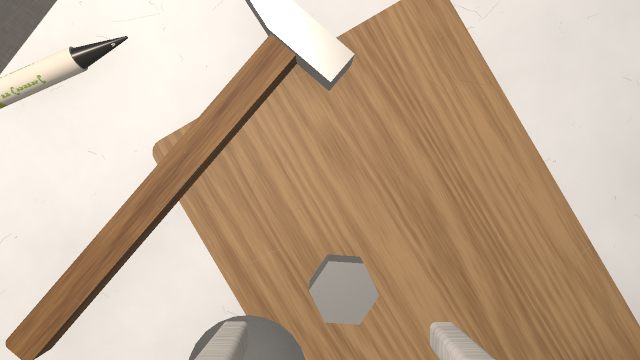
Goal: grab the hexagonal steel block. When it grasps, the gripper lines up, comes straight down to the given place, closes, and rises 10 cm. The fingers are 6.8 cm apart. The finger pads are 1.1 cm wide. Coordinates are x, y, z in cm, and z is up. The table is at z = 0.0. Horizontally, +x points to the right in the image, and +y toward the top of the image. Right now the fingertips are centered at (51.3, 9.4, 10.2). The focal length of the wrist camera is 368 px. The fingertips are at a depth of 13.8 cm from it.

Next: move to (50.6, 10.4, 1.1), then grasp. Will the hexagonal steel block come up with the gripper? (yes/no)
no

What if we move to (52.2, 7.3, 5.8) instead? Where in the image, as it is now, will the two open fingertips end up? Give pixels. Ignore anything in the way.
(283, 342) and (420, 342)

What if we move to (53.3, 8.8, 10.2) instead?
(303, 352) and (483, 352)
